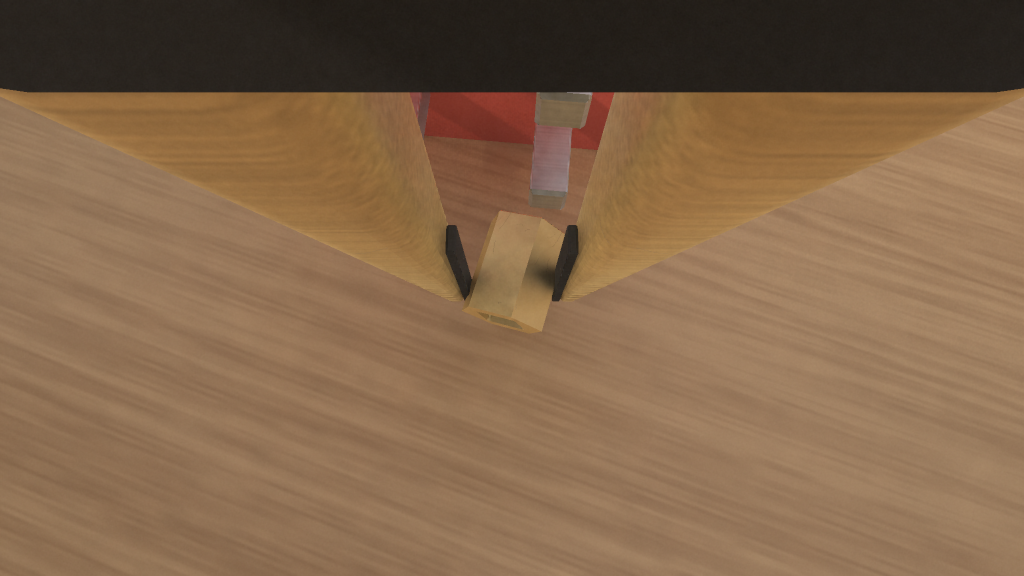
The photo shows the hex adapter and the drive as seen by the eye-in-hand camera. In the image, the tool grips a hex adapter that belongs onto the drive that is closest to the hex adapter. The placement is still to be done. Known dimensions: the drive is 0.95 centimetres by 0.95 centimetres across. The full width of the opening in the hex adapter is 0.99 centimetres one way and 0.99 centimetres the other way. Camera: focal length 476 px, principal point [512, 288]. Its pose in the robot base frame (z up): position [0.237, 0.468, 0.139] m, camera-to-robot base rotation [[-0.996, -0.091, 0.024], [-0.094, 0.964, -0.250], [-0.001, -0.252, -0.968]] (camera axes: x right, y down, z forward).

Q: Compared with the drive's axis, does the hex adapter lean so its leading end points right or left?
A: right
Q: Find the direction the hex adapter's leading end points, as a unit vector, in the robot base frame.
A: [-0.20, -0.98, 0.03]
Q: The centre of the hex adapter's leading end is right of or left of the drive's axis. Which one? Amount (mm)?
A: left, 4 mm
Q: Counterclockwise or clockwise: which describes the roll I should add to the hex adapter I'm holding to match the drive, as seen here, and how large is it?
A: Clockwise, 15°.
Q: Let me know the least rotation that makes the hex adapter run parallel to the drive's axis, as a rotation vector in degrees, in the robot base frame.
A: [2, 0, 11]
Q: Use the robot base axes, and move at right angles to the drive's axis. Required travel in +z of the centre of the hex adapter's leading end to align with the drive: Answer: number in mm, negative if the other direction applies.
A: 0
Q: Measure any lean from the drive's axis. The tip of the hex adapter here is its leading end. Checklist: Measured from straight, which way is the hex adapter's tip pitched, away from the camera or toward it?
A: The tip is pitched 2° toward the camera.
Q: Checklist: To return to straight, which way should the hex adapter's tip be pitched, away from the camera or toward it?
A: The tip should be pitched 2° away from the camera.
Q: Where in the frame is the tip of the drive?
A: [547, 202]
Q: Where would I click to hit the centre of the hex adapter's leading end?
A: [529, 228]
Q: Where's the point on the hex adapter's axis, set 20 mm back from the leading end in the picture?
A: [505, 304]
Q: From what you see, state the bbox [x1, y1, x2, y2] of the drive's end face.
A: [530, 193, 564, 209]
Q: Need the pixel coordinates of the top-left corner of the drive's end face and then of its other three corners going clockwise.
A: [532, 193], [564, 196], [561, 209], [530, 207]
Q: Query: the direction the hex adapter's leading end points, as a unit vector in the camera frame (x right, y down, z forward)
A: [0.29, -0.93, 0.21]
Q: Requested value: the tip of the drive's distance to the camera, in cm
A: 12.3 cm
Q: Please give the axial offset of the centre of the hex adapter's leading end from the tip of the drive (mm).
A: 8 mm
